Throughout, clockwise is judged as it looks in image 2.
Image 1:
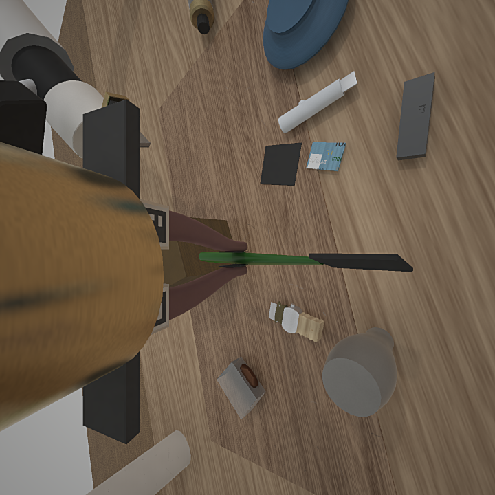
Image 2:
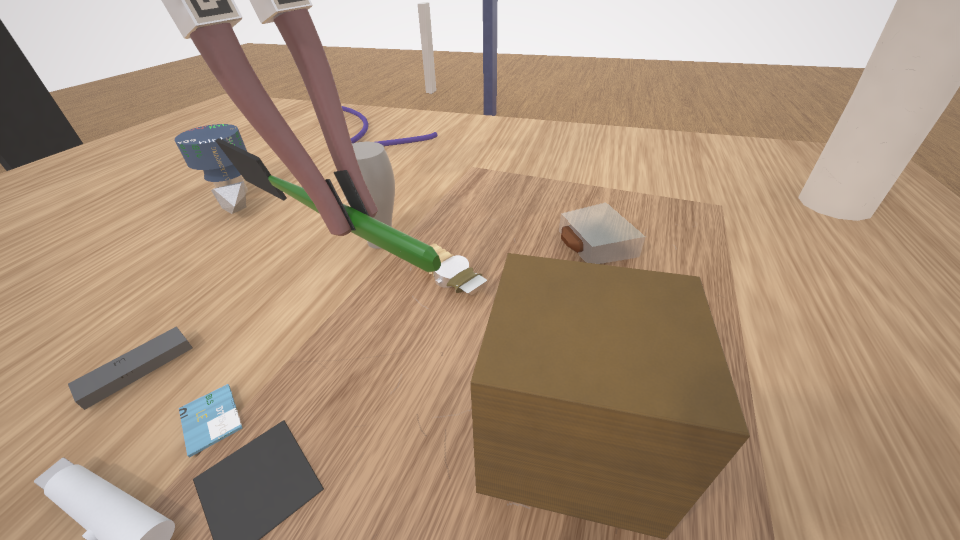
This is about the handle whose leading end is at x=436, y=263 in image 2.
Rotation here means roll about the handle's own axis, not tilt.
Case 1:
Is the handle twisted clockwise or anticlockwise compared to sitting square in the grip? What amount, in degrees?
anticlockwise, 13°
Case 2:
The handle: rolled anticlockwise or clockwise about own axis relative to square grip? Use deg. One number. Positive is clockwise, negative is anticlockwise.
-13
